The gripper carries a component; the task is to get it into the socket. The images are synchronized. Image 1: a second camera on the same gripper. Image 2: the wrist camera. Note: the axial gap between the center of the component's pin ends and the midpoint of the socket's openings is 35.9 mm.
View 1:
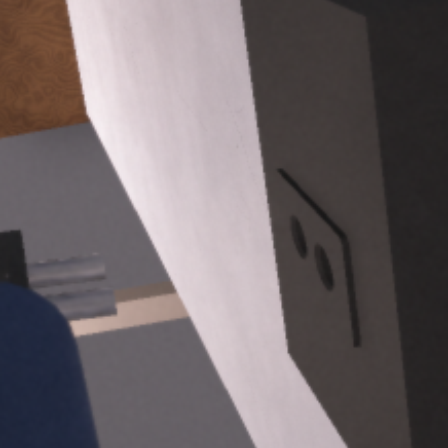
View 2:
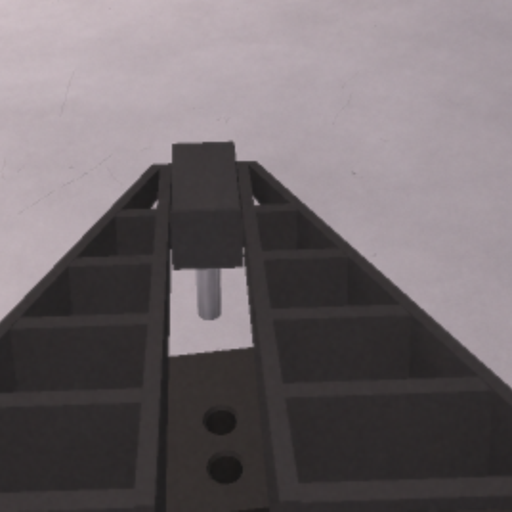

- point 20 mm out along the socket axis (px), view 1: (198, 271)
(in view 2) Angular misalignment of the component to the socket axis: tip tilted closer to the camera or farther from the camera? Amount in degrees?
0°
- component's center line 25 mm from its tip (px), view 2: (204, 181)
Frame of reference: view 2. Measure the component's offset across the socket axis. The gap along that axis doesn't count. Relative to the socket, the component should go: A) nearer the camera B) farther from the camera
A
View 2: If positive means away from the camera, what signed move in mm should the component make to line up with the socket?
-1 mm
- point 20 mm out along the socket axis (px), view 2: (216, 363)
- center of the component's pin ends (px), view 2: (208, 291)
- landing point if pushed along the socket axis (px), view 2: (222, 437)
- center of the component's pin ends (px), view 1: (108, 283)
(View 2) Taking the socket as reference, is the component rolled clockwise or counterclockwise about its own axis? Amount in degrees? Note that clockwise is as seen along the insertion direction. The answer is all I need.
clockwise, 3°
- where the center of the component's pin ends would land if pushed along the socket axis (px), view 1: (307, 248)
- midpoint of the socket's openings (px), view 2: (223, 442)
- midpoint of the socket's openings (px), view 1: (310, 251)
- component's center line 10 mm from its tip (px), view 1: (53, 290)
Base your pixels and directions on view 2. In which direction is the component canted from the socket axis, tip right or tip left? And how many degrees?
left, 3°
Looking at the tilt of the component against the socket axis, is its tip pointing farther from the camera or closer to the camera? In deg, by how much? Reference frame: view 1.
farther, 2°
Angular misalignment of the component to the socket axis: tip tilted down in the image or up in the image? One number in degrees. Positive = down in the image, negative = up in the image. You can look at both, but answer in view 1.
2
